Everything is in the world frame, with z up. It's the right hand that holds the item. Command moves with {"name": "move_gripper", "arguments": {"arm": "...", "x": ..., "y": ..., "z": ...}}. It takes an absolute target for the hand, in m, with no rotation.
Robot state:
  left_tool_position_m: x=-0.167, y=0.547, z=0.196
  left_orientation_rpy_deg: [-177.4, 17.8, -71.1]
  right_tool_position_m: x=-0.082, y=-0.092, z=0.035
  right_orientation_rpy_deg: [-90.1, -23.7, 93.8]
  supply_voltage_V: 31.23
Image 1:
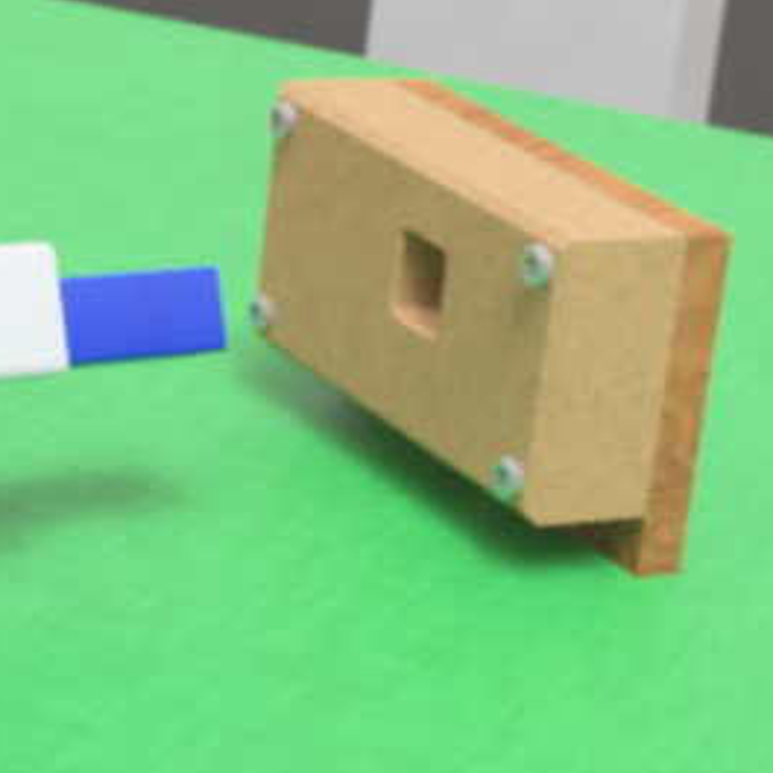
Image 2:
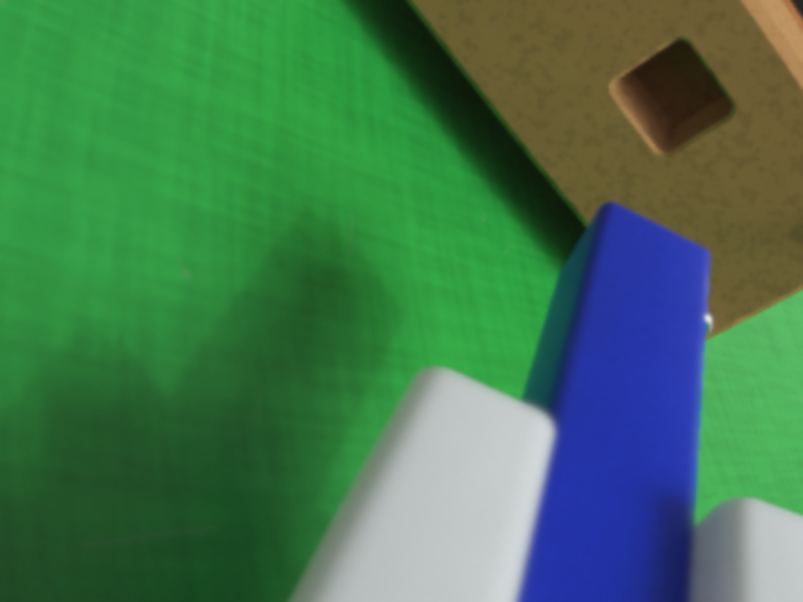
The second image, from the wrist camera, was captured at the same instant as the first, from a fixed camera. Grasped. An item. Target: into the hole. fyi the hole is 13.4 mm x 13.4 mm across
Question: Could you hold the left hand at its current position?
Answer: {"name": "move_gripper", "arguments": {"arm": "left", "x": -0.167, "y": 0.547, "z": 0.196}}
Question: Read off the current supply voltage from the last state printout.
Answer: 31.23 V
